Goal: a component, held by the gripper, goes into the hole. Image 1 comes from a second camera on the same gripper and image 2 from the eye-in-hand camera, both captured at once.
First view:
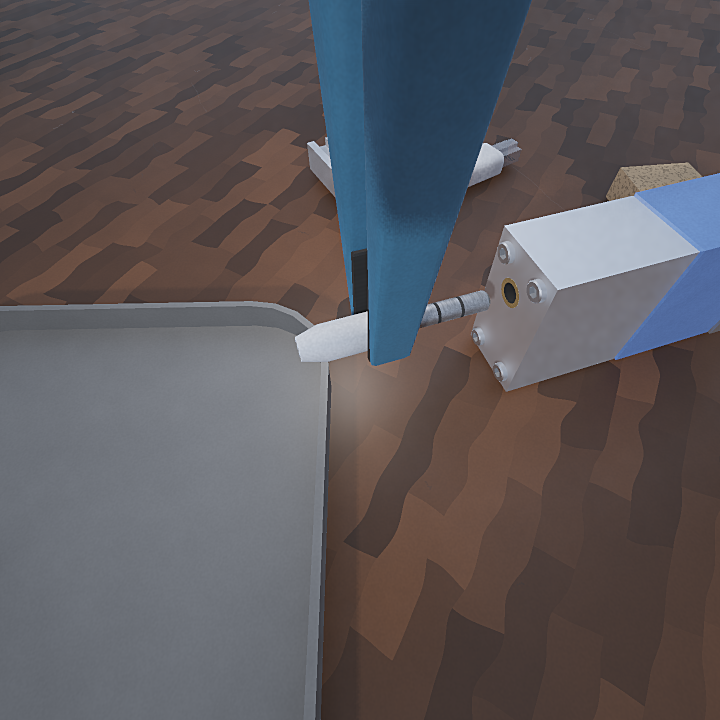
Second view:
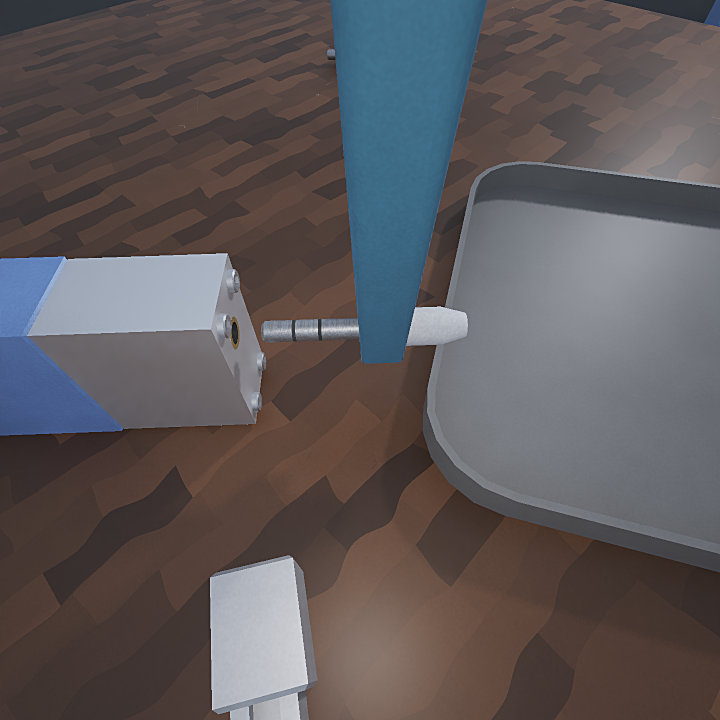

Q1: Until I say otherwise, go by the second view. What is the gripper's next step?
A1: It's lined up and straight, so slide it straight in.
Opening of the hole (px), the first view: [509, 293]
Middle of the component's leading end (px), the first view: [486, 299]
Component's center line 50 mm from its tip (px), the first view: [329, 341]
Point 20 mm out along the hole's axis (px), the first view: [450, 308]
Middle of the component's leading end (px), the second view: [262, 331]
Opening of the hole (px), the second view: [234, 333]
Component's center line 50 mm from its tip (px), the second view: [432, 326]
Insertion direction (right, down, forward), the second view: [-1.00, 0.04, -0.01]
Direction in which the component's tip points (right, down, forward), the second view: [-1.00, 0.04, -0.01]
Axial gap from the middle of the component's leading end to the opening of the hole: 8.1 mm
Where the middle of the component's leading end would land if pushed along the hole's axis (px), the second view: [234, 332]
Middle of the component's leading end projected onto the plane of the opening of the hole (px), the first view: [510, 293]

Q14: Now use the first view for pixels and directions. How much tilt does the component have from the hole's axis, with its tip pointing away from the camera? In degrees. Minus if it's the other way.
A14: -0.1

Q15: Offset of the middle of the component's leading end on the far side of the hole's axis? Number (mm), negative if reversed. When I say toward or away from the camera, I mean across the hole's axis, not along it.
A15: 0.0
